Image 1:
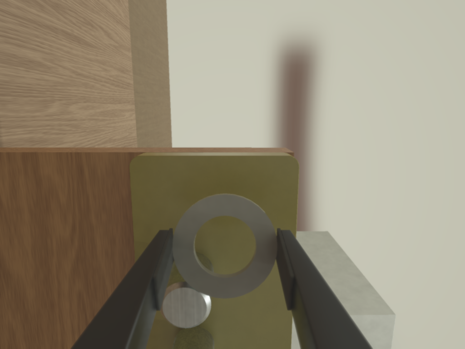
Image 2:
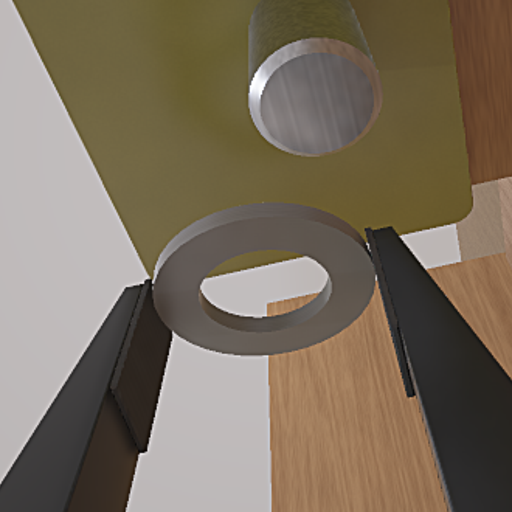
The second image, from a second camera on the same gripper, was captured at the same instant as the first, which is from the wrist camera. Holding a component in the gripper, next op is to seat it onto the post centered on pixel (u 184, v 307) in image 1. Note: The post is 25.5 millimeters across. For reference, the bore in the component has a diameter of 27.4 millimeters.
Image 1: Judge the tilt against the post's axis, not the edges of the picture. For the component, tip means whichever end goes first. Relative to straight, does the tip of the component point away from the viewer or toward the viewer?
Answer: away

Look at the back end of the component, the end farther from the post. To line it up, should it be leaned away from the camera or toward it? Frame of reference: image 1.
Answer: Away

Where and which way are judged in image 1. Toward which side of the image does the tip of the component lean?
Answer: Right

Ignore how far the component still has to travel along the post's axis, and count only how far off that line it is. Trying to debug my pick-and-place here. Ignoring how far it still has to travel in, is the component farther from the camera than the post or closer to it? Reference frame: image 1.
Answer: Closer

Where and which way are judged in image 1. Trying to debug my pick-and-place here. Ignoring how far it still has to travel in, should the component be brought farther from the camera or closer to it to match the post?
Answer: Farther

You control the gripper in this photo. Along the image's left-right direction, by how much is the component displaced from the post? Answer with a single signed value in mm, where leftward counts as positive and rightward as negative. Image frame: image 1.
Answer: -14.8 mm

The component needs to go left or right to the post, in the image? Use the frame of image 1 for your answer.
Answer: Left

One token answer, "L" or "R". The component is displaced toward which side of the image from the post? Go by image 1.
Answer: R
